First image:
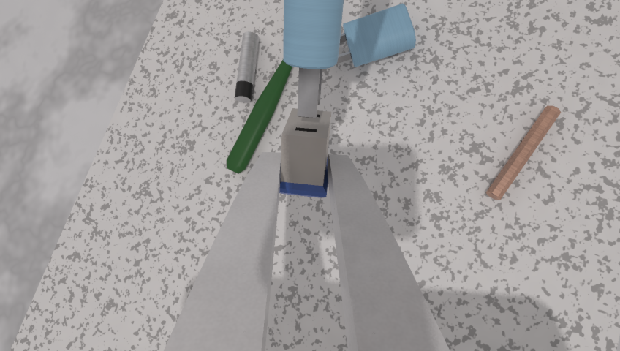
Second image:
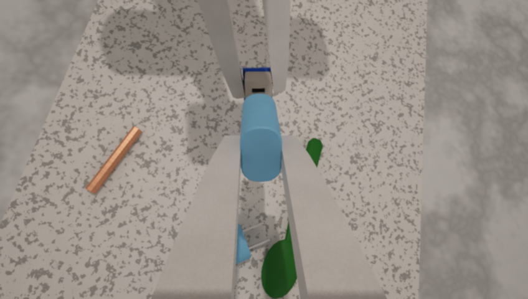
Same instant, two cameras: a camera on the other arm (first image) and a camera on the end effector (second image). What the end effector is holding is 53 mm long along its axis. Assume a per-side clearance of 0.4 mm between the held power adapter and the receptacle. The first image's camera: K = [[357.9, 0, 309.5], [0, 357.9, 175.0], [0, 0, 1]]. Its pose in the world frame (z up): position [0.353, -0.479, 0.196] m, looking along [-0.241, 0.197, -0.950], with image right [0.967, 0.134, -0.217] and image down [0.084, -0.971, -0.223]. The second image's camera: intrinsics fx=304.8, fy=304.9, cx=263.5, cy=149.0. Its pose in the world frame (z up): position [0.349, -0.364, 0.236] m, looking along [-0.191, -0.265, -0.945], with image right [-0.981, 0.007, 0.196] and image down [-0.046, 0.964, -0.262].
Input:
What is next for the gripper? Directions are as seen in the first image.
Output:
It's lined up and straight, so slide it straight in.
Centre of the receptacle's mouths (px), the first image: (308, 122)
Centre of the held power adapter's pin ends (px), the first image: (309, 109)
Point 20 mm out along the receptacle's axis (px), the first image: (311, 64)
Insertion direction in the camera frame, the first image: [-0.05, 0.84, 0.54]
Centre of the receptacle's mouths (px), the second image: (258, 101)
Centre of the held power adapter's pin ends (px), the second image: (258, 104)
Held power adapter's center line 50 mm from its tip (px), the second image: (260, 151)
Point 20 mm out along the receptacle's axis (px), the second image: (259, 116)
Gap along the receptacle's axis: 4.5 mm
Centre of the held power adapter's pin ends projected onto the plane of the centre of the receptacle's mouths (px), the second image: (258, 101)
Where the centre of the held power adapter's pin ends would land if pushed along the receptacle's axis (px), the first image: (308, 122)
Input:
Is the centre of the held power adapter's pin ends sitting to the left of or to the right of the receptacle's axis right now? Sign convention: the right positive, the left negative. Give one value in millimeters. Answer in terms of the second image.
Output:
-0.1
